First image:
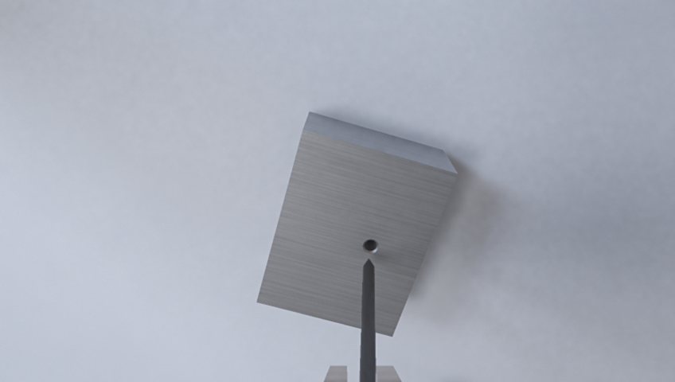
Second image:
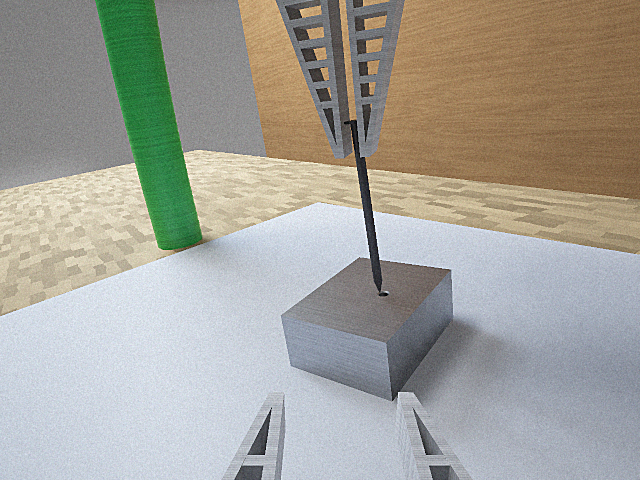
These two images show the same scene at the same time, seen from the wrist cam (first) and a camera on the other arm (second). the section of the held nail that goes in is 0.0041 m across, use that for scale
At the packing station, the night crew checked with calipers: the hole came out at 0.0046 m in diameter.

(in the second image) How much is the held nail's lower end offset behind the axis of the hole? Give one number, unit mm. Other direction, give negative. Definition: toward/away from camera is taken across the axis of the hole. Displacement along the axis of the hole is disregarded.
-4
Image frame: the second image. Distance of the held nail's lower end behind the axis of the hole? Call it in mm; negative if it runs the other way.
-4
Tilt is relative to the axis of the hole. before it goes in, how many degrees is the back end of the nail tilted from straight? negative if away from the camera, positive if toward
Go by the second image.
-2°
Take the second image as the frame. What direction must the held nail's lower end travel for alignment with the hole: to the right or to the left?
right
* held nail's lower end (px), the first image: (368,259)
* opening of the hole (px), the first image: (370,246)
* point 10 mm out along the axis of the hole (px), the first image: (371,259)
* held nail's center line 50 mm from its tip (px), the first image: (368,348)
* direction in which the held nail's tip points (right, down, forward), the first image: [0.06, -0.35, 0.94]
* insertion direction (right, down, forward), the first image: [0.02, -0.36, 0.93]
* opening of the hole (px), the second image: (383,293)
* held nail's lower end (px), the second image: (379,292)
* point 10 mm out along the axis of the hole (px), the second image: (381,274)
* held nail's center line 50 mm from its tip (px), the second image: (364,188)
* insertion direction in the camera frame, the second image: [0.14, 0.93, 0.33]
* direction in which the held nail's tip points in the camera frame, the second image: [0.17, 0.94, 0.31]
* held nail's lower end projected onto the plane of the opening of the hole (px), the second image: (380,297)
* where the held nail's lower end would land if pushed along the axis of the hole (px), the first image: (368,255)
